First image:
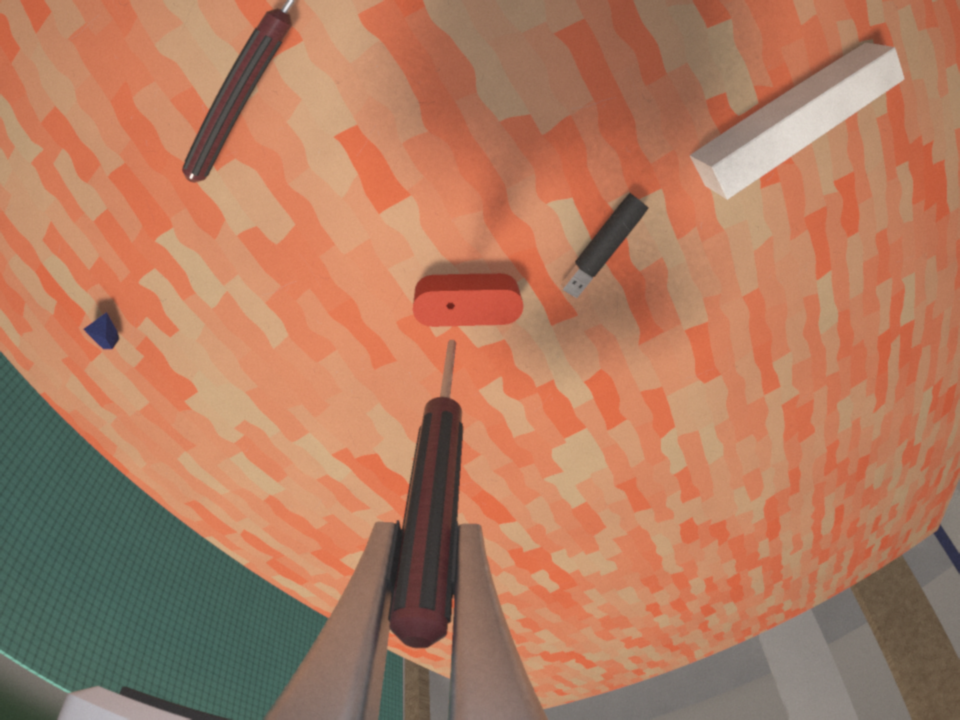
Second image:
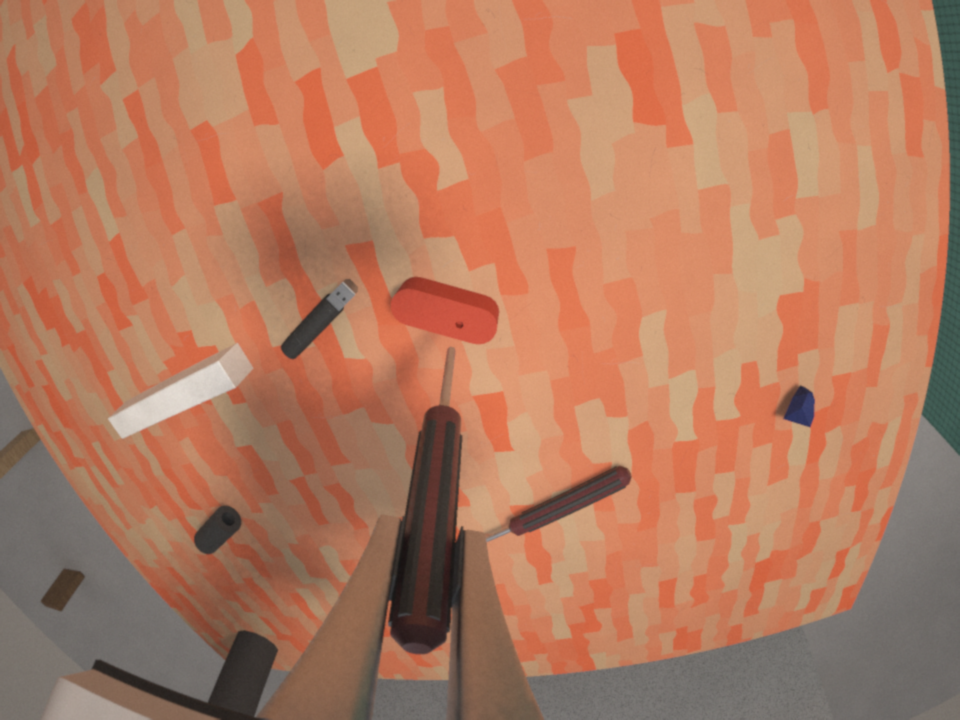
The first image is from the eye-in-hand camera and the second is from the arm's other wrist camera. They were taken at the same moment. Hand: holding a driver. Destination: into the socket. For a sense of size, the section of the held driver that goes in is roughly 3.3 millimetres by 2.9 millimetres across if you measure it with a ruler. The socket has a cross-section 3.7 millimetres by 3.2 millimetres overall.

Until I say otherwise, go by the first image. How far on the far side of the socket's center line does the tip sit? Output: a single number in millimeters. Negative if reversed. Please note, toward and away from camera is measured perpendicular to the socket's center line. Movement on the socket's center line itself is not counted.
1.4
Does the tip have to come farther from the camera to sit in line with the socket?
no
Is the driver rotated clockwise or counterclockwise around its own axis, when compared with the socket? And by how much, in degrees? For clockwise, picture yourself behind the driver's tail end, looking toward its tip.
Unclear from this view: somewhere between 27° clockwise and 6° counterclockwise. I'd look again from closer, or from another side.
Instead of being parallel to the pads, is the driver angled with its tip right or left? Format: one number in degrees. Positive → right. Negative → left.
0
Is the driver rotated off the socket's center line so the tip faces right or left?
right
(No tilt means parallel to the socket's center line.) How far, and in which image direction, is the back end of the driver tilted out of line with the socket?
5° to the left
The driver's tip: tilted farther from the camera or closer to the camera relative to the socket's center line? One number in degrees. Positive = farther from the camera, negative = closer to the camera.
3
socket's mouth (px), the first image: (450, 305)
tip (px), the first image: (452, 342)
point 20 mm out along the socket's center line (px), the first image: (451, 331)
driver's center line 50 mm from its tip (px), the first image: (440, 431)
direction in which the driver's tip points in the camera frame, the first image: [0.01, -0.53, 0.85]
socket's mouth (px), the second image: (459, 324)
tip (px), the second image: (451, 349)
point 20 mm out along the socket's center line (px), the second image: (452, 346)
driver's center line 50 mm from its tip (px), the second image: (440, 440)
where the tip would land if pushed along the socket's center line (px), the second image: (459, 321)
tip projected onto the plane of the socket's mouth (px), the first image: (450, 308)
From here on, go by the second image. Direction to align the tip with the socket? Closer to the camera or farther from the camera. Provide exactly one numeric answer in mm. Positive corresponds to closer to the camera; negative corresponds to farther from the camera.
-1.4
